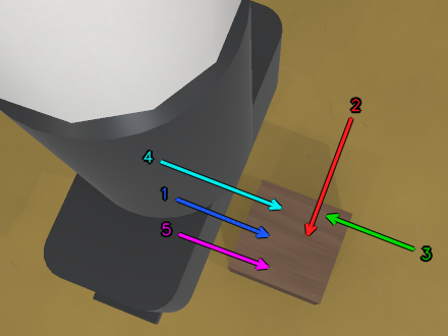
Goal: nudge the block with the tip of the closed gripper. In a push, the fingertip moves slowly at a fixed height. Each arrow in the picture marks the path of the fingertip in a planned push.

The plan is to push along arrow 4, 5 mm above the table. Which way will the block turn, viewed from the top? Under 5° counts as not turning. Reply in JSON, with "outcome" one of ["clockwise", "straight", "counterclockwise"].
{"outcome": "clockwise"}
